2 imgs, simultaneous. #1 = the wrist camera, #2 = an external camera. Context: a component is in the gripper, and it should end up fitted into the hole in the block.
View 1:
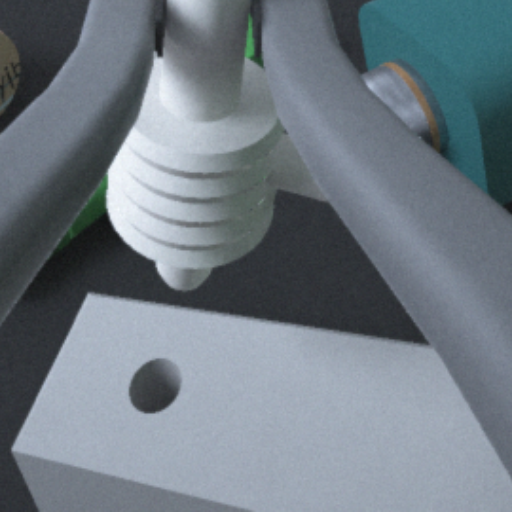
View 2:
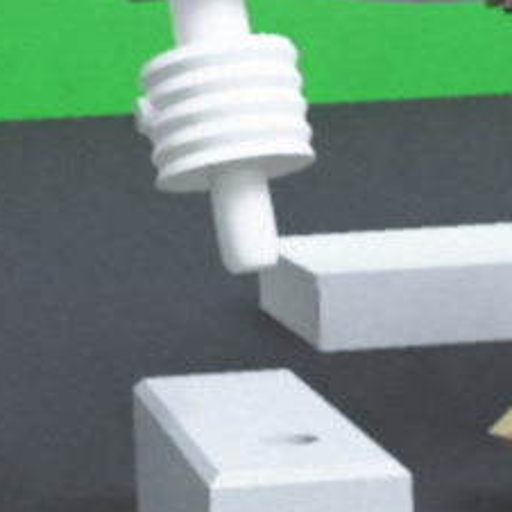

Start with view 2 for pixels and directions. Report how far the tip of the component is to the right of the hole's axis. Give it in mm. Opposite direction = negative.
-3.9
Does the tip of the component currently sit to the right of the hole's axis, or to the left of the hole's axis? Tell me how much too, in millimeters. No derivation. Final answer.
Left, 3.9 mm
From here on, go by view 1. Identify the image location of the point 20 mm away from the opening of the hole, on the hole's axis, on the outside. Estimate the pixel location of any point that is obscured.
[120, 286]
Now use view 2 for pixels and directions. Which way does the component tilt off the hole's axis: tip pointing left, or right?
Right
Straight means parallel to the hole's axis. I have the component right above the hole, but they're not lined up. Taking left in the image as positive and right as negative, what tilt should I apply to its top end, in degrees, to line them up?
-8°
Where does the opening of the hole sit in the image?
[288, 439]
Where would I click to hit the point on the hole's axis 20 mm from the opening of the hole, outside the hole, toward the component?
[283, 289]
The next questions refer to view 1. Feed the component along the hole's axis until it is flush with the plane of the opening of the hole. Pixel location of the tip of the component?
[218, 380]
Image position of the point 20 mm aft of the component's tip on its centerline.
[194, 154]
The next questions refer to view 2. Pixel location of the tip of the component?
[252, 268]
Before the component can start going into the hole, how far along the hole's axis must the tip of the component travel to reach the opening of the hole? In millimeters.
21.8 mm
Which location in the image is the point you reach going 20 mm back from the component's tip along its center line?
[227, 123]
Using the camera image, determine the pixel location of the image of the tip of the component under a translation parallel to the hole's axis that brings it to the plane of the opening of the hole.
[258, 427]
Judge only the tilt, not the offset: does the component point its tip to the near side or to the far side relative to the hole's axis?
Near side
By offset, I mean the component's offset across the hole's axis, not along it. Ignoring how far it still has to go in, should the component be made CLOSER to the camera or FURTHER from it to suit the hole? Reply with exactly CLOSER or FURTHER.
CLOSER
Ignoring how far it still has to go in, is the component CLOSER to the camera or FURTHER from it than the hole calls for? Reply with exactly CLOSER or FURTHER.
FURTHER
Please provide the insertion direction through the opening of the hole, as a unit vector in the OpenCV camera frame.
[0.05, 0.99, 0.13]
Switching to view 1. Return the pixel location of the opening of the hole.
[155, 385]
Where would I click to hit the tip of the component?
[183, 270]
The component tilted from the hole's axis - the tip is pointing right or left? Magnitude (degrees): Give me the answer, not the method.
Left, 16 deg
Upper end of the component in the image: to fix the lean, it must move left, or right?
left
